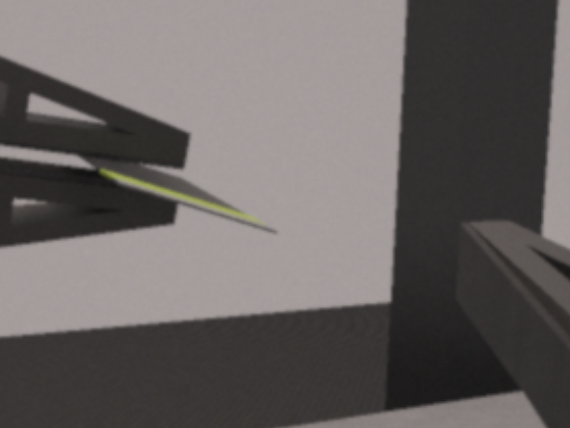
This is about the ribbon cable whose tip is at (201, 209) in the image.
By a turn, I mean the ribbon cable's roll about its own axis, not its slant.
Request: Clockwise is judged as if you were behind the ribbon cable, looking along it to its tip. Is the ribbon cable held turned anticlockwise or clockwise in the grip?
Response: anticlockwise
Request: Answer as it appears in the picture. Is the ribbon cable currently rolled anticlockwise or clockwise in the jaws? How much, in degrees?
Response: clockwise, 10°
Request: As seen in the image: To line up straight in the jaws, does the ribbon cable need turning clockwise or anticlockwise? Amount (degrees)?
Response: anticlockwise, 10°
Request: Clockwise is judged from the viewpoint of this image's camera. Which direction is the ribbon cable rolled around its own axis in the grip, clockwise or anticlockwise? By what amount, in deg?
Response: clockwise, 10°
